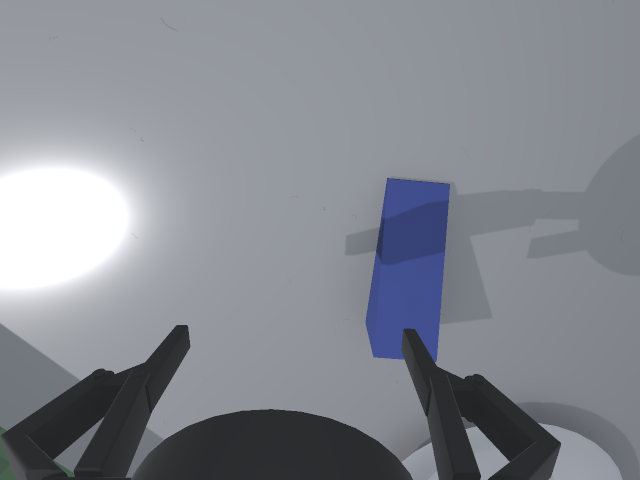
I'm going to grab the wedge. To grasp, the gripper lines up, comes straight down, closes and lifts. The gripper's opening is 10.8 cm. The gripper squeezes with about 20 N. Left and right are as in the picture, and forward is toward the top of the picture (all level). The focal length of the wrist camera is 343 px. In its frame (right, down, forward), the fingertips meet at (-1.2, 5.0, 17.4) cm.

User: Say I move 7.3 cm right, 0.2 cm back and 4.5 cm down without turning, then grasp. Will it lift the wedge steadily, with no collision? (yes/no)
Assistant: no

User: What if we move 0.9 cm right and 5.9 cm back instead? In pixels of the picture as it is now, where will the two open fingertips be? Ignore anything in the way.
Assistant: (217, 427) and (409, 429)

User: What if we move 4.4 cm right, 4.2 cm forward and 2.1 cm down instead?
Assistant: (277, 244) and (482, 247)

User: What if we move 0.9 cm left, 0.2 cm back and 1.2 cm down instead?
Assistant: (181, 327) and (381, 330)

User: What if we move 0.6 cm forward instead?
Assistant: (187, 326) and (403, 329)

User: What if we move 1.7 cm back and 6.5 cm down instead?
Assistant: (225, 302) and (379, 305)

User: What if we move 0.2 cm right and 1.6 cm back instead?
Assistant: (197, 363) and (404, 366)

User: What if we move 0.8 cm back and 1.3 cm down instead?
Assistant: (199, 335) and (395, 338)

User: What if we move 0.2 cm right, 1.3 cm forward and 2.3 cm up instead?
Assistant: (171, 340) and (421, 344)
